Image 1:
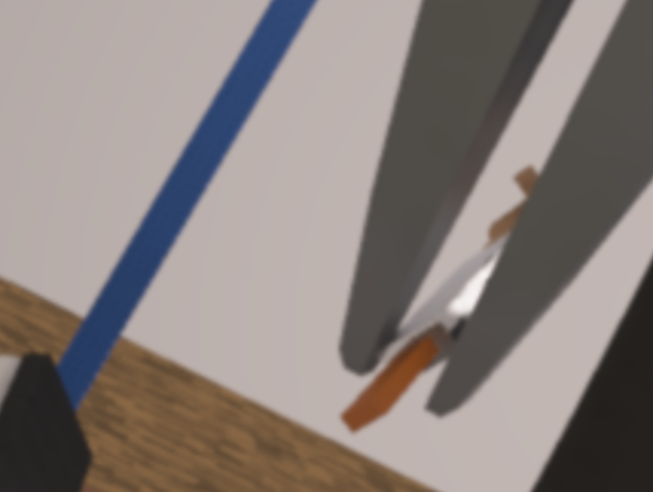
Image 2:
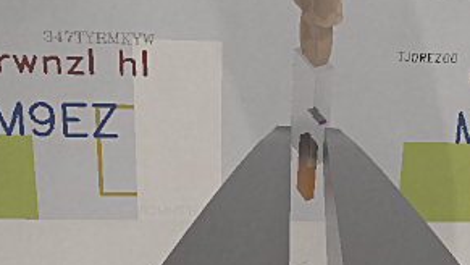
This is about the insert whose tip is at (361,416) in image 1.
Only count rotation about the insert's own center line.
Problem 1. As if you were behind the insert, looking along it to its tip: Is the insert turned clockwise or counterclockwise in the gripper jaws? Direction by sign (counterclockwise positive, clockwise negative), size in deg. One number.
30.0
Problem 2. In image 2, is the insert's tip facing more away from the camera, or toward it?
Away
